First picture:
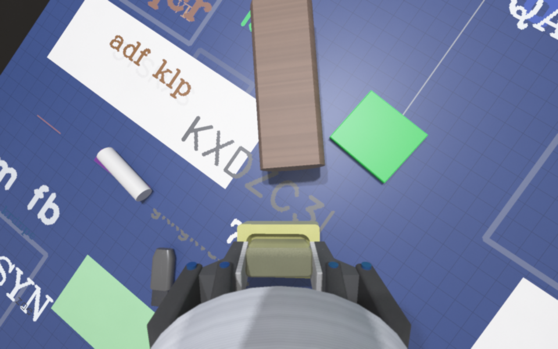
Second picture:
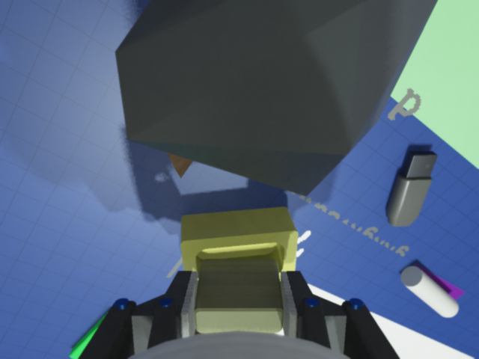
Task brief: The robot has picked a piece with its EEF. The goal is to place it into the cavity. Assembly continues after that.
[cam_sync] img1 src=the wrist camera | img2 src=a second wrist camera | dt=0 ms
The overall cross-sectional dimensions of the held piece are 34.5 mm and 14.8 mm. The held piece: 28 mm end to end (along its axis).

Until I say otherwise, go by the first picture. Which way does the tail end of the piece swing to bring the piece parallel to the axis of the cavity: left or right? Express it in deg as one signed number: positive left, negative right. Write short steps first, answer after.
Leading end at (279, 250)
20 mm back along its center line: (279, 258)
If it were straight, that would be at (274, 259)
The difference has a component of 4.6 px right
At about 1.83 px/mm, that's 4.6 / 1.83 = 2.5 mm
Its tail end leans asin(2.5 / 20) = 7° that way, so its leading end points left
So: 7
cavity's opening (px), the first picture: (277, 250)
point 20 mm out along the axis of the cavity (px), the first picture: (273, 258)
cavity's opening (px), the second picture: (240, 263)
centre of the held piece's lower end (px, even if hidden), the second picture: (239, 269)
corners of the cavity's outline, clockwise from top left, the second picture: (194, 250), (285, 241), (282, 275), (197, 283)
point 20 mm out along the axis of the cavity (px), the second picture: (246, 297)
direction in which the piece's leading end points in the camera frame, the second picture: [0.00, -0.52, 0.85]
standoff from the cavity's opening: 3.2 mm
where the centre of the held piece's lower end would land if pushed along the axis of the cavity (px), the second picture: (238, 264)
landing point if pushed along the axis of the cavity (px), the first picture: (279, 249)
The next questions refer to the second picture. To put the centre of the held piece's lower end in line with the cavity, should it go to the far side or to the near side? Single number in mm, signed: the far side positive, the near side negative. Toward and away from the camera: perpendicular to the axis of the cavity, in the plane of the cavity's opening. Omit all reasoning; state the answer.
-0.5
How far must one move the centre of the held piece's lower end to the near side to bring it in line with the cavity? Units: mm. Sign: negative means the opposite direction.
0.5
